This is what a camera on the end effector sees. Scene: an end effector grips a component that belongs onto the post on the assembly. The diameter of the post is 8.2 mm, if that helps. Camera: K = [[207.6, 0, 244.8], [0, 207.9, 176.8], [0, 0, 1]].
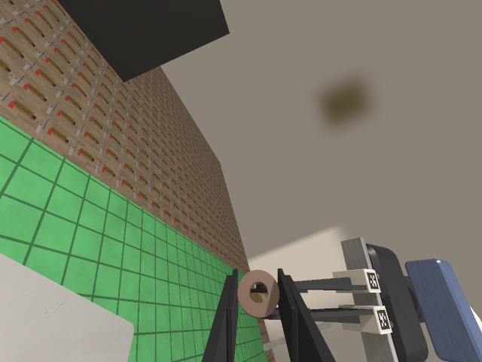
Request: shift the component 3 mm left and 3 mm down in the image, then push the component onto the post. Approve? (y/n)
No. Tilt the component's tail end 9° left and 9° down in the image, pivoting on its leading end. Then make that move, and slide it straight on.
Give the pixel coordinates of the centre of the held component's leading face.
(258, 294)
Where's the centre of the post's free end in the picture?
(254, 301)
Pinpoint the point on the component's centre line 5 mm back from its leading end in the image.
(258, 292)
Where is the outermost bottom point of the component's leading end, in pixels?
(258, 318)
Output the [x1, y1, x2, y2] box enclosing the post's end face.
[246, 292, 262, 311]
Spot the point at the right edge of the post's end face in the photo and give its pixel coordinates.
(262, 302)
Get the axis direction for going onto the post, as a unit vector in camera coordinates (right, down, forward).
[0.19, 0.48, 0.86]
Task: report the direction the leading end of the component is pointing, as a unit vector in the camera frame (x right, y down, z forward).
[0.02, 0.62, 0.78]
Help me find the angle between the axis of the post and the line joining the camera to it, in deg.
9°
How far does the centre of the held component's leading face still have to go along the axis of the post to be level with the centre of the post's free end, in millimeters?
Hard to tell from nearly end-on: probably 0 to 8 mm. A look from the side would help.
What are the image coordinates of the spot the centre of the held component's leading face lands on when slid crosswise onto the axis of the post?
(252, 302)
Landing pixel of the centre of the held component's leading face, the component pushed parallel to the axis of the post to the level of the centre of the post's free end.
(259, 294)
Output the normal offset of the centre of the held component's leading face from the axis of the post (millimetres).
4 mm
